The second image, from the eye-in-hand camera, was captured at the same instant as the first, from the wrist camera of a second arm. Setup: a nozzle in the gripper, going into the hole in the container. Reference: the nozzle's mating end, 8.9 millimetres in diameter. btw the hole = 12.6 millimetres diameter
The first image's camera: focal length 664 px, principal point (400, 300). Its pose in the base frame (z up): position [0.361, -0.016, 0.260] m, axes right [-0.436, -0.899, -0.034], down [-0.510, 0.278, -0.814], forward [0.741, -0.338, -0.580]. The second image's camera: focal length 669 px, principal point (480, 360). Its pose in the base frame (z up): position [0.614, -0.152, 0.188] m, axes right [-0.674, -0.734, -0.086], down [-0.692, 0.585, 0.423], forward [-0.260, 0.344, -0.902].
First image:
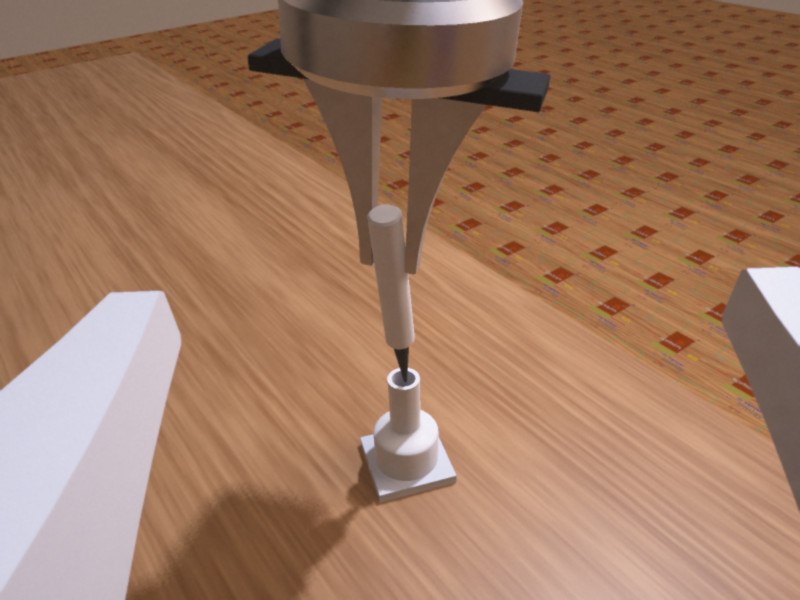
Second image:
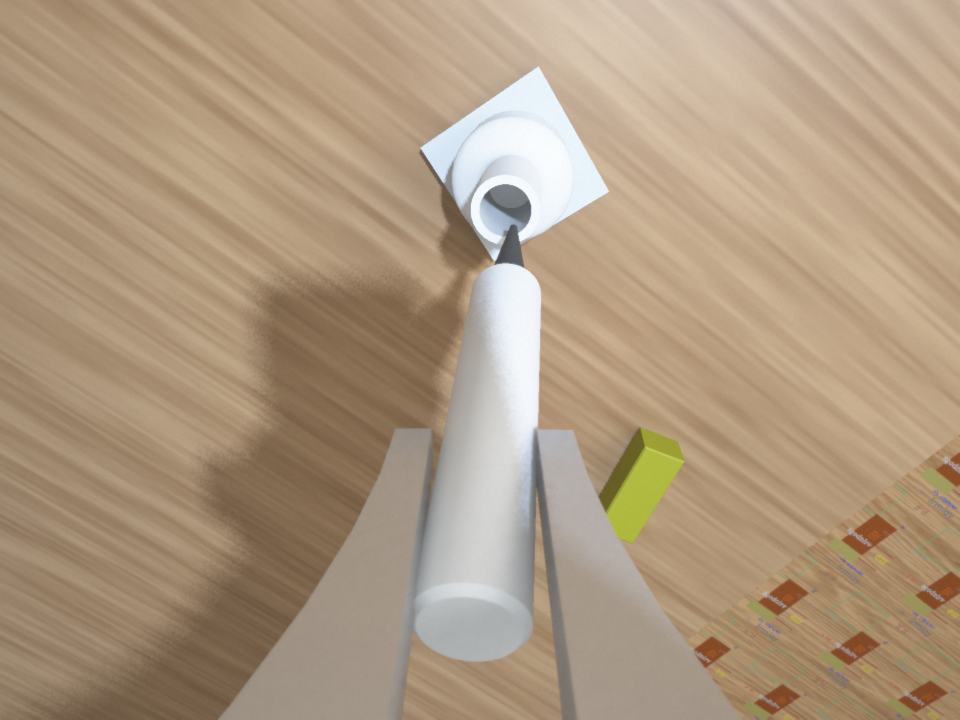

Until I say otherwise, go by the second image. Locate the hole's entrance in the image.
(505, 210)

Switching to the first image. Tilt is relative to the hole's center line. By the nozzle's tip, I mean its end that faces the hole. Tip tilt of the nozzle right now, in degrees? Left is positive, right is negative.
-3°

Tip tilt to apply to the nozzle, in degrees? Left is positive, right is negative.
+3°

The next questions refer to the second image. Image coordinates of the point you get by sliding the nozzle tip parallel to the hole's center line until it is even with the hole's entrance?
(513, 225)

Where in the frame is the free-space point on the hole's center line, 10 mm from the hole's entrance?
(503, 220)

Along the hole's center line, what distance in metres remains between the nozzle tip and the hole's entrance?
0.0020 m

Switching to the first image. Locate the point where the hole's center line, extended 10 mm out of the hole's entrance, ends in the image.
(402, 363)

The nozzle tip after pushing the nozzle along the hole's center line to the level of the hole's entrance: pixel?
(405, 383)

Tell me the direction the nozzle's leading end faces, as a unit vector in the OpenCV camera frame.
[0.08, 0.71, 0.70]

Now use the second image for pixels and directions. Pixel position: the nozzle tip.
(513, 227)

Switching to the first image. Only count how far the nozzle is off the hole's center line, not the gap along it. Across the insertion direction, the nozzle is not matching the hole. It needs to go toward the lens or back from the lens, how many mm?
Back from the lens, 4.1 mm.

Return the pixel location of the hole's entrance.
(403, 378)

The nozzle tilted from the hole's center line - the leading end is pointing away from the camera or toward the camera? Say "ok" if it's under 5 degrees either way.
Away

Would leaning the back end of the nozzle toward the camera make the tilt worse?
Yes

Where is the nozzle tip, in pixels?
(405, 380)

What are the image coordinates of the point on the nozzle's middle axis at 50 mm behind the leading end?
(396, 312)

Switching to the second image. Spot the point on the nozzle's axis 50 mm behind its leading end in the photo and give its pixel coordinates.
(500, 342)

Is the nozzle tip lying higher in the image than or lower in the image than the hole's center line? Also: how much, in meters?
Lower, 0.0036 m

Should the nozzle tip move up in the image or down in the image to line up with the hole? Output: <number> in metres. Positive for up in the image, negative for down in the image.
+0.0036
